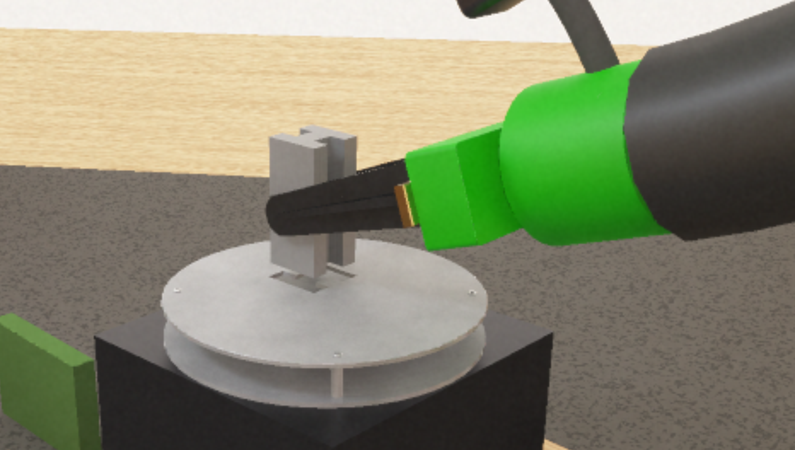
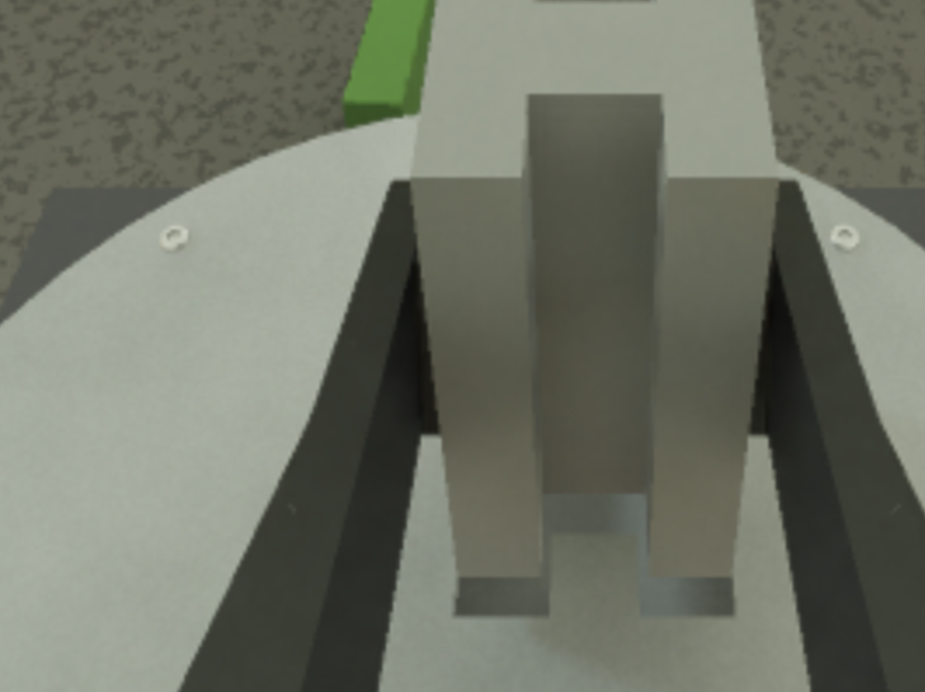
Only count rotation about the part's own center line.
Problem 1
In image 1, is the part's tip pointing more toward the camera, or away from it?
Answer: away
